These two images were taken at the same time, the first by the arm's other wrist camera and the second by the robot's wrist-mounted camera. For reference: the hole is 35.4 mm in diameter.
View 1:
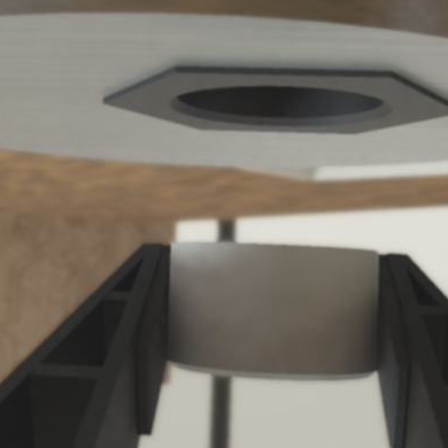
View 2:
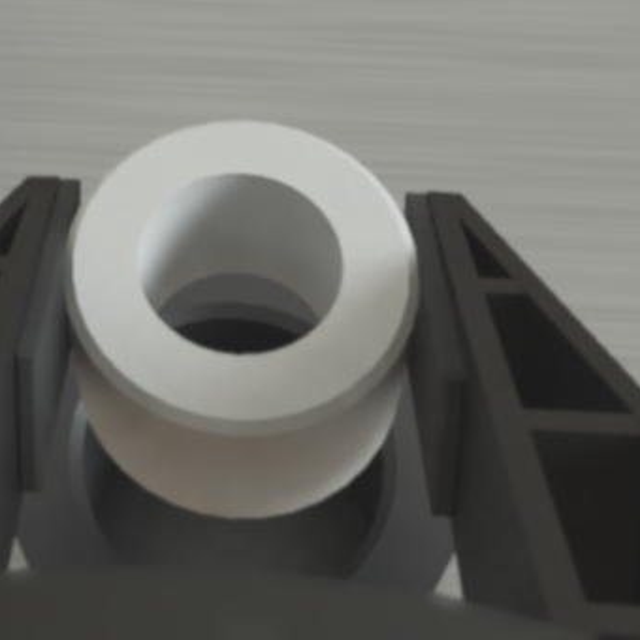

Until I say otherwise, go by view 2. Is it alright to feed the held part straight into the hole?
Yes. It's lined up and straight, so slide it straight in.
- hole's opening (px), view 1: x=279, y=108
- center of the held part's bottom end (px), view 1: x=273, y=246
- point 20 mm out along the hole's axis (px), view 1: x=276, y=226
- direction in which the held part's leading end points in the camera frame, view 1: [0.04, -0.98, 0.20]
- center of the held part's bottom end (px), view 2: x=237, y=355
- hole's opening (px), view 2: x=231, y=449
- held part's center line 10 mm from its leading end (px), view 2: x=238, y=308
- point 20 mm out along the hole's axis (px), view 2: x=233, y=369
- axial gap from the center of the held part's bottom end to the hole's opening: 23.4 mm
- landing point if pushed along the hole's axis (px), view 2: x=235, y=450
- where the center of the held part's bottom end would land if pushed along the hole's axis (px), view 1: x=276, y=108
